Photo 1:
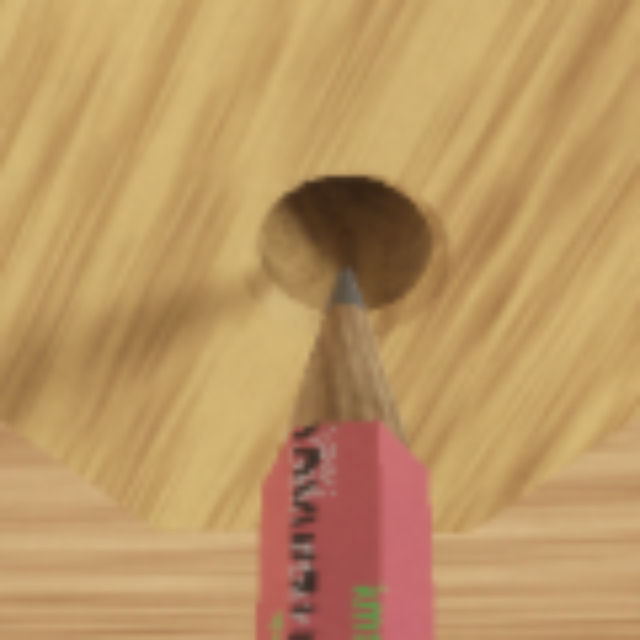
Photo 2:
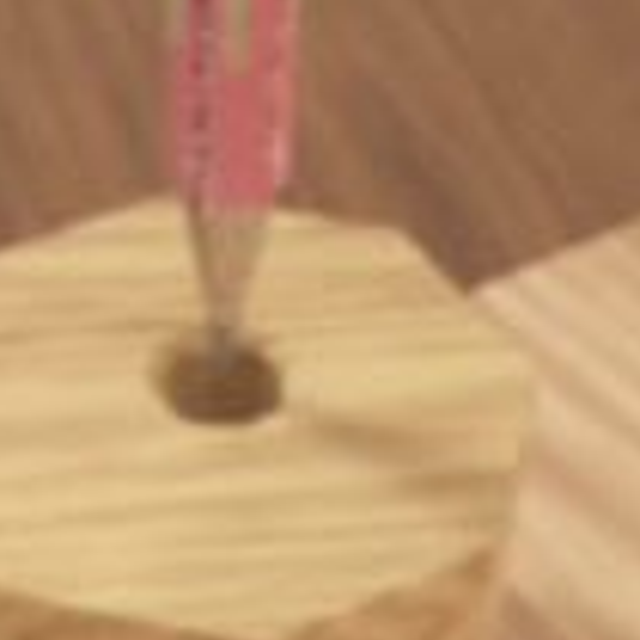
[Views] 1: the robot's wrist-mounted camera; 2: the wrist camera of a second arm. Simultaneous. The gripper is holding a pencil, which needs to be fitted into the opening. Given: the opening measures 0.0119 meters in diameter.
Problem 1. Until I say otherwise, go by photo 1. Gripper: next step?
It's lined up and straight, so slide it straight in.
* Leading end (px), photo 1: x=345, y=274
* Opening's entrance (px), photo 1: x=345, y=257
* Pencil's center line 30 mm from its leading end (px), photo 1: x=345, y=587
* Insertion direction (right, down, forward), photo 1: [-0.02, -0.68, 0.74]
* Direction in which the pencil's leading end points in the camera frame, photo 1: [-0.02, -0.68, 0.74]
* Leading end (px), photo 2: x=222, y=359
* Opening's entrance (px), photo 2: x=222, y=375
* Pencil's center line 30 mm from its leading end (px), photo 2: x=230, y=80
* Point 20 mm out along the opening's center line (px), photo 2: x=228, y=198
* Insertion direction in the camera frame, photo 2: [0.02, 0.69, 0.72]
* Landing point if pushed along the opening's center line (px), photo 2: x=221, y=375
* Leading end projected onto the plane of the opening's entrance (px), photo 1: x=345, y=255
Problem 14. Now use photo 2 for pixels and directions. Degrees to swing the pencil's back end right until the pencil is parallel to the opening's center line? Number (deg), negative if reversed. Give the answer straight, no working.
0
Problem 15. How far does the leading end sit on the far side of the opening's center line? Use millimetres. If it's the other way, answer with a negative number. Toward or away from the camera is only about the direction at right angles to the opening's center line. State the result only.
0
